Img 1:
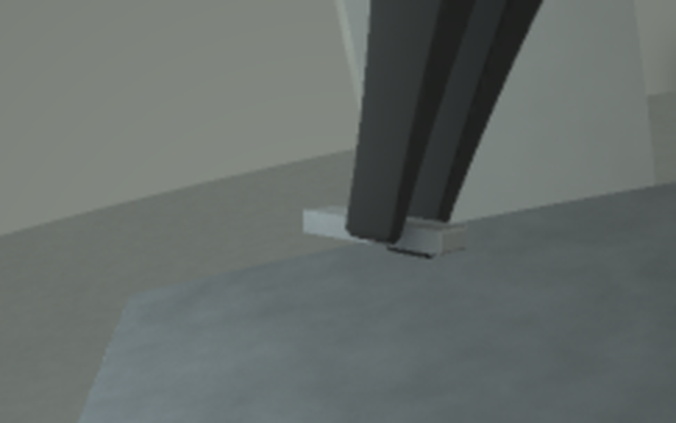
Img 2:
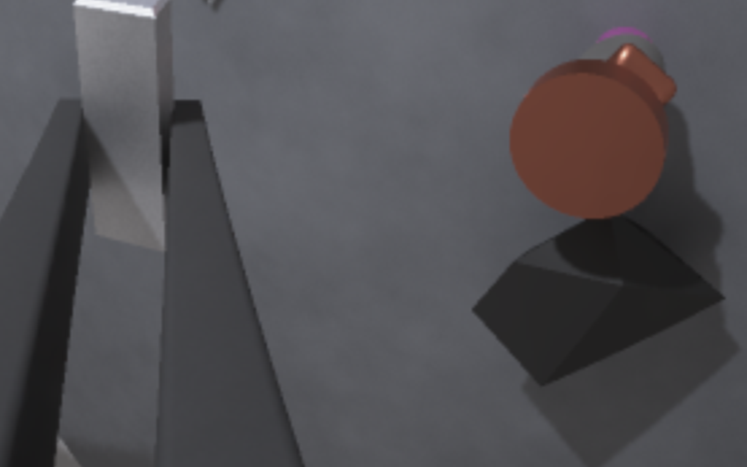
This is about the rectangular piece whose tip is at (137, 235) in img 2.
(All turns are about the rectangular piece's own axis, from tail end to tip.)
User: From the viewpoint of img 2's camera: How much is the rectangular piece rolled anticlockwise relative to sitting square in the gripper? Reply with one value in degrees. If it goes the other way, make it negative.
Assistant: -20

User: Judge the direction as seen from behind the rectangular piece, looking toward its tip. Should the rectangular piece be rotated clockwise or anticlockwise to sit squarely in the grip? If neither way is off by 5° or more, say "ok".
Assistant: anticlockwise

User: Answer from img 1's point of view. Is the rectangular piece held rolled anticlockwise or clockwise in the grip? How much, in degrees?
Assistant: anticlockwise, 20°

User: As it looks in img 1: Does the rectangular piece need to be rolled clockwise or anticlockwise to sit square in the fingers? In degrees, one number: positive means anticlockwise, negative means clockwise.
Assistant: -20

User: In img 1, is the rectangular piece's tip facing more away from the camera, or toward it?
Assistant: toward
